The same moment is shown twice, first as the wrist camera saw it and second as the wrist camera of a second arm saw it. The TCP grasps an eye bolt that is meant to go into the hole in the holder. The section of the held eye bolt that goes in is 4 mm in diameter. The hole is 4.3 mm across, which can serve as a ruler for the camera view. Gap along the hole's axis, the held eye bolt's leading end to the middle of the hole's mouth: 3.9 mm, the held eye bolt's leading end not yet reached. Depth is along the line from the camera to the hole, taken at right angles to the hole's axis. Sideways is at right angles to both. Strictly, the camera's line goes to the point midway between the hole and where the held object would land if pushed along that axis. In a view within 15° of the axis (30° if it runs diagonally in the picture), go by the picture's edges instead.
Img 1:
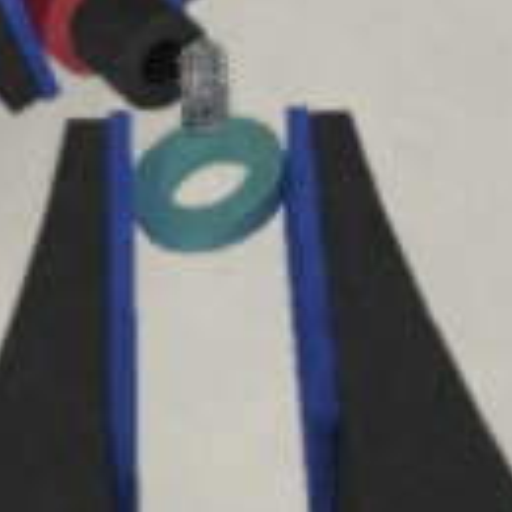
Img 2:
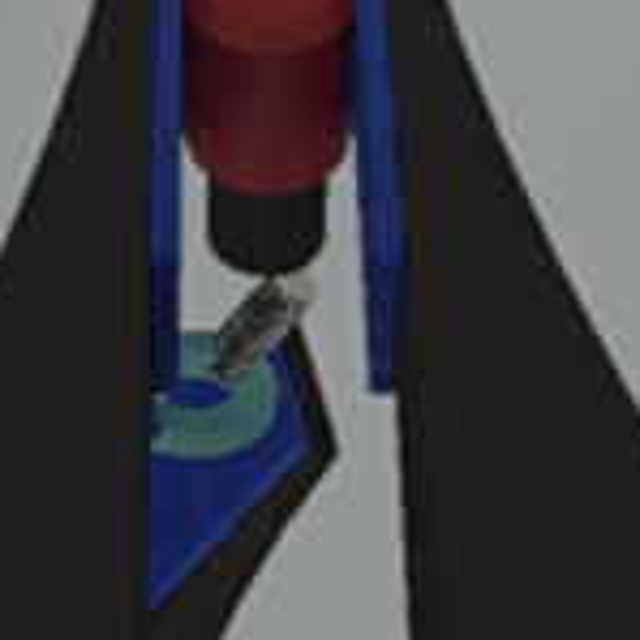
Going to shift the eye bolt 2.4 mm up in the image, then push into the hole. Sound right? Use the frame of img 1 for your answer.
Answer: Not yet. That move goes the wrong way. Swing the eye bolt's rear end 29° up in the image and 10° farther from the camera, pivoting on its tip. Shift the eye bolt 2.4 mm down in the image. Then guide it straight in.
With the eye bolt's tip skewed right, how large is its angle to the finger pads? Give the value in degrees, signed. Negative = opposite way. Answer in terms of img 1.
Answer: 0
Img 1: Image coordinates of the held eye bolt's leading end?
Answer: (203, 58)
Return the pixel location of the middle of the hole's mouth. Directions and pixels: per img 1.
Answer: (163, 63)
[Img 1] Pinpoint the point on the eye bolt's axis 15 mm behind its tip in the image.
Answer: (210, 188)
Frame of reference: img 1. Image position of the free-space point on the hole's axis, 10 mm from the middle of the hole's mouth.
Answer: (225, 116)
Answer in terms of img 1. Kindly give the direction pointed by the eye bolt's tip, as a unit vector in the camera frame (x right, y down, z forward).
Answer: [-0.04, -0.62, 0.79]
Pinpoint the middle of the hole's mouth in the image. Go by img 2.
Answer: (266, 232)
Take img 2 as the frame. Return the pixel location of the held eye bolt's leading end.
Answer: (295, 282)
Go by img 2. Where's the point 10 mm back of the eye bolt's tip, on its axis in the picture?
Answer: (225, 359)
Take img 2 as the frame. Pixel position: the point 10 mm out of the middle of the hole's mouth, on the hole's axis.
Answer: (264, 327)
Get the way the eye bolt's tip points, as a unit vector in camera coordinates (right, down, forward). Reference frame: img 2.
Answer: [0.50, -0.69, -0.51]
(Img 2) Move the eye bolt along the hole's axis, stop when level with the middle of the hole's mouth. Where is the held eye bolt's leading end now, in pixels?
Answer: (295, 244)
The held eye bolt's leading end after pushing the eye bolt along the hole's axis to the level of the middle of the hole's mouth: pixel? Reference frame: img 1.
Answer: (179, 38)
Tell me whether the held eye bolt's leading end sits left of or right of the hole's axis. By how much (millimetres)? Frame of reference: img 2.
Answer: 2.2 mm right
